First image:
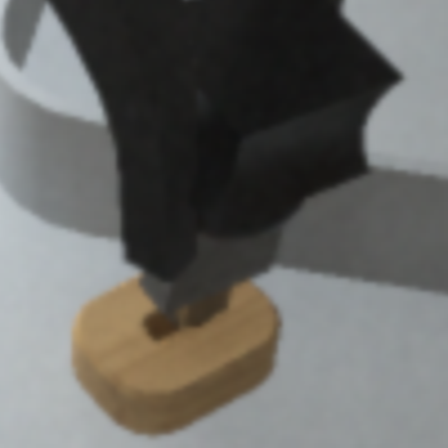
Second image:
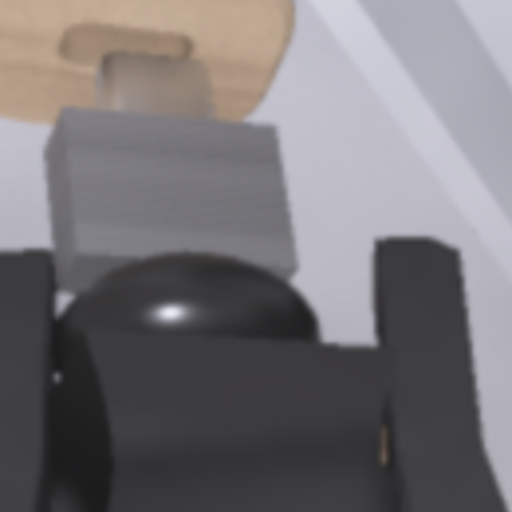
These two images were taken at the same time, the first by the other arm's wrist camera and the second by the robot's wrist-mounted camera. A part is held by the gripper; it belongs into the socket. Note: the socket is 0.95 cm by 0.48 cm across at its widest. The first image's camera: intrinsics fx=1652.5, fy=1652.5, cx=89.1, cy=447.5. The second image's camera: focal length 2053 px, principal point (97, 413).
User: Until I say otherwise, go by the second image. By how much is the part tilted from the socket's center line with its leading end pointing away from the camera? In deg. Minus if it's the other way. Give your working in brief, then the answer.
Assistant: If it were straight, the part would be seen about 49° from end-on
It's seen about 54° from end-on
Its tail end leans 54 - 49 = 5° away from the camera, so its leading end points towards the camera
Final answer: -5
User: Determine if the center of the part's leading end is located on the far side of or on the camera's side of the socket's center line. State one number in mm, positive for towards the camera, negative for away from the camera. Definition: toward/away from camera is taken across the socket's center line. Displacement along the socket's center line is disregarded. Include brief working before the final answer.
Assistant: The second image: leading end at (151, 69), socket at (126, 52)
The first image: leading end at (196, 310), socket at (179, 317)
Let g be the gap along the axis, d the offset away from the second image's camera, and s the offset to the right in the second image
s ≈ 1.7 mm
In the second image it looks 1.3 mm out along the axis: 0.75 g + 0.67 d - 0.01 s = 1.3
In the first image it looks 1.1 mm out along the axis: 0.67 g - 0.4 d + 0.63 s = 1.1
Solving: g = 0.7 mm, d = 1.1 mm
Final answer: -1.1
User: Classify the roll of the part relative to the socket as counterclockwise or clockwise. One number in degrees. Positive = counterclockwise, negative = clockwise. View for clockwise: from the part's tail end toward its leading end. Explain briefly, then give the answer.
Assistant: Across its leading end, its midline runs from (99, 64) to (201, 74)
Matched to the socket, that would run from (98, 65) to (202, 72)
So it's rolled about 2° clockwise
Final answer: -2
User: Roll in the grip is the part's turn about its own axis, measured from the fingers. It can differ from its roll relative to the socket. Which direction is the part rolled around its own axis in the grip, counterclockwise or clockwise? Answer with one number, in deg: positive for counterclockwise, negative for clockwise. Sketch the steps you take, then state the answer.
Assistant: Across its leading end, its midline runs from (99, 64) to (201, 74)
Square in the fingers, that would run from (97, 75) to (204, 63)
So it's rolled about 19° clockwise
Final answer: -19
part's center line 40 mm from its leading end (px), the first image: (263, 62)
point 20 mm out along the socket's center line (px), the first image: (191, 202)
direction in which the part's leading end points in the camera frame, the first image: [-0.12, 0.59, 0.80]
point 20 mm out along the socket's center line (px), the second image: (139, 274)
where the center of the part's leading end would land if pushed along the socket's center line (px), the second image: (150, 62)
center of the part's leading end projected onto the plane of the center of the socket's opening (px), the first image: (195, 314)
